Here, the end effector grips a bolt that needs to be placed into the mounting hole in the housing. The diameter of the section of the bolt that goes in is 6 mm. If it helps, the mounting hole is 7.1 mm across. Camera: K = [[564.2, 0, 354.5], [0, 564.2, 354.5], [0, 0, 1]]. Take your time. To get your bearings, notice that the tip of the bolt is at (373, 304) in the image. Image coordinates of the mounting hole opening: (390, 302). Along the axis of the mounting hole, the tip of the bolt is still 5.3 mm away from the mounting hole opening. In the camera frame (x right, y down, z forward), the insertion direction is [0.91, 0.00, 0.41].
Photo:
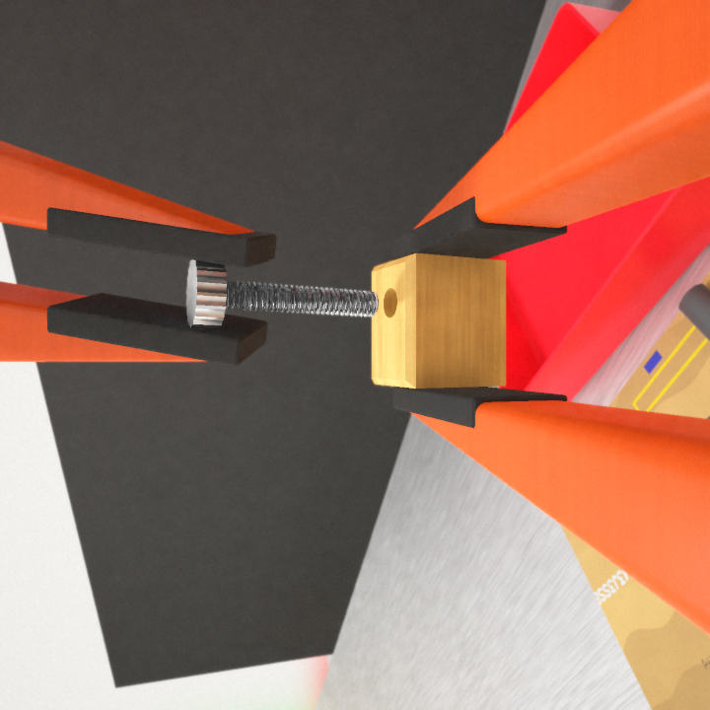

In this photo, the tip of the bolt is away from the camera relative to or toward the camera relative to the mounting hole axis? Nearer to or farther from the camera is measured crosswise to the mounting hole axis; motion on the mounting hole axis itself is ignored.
toward
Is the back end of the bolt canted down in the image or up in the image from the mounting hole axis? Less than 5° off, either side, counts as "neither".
neither
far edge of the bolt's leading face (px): (367, 303)
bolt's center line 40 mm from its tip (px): (194, 292)
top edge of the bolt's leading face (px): (374, 291)
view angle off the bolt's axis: 63.9°
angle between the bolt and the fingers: 30.8°
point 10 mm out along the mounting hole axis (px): (351, 301)
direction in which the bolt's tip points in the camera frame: [0.91, 0.02, 0.41]
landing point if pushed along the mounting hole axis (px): (393, 305)
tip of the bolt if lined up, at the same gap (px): (370, 302)
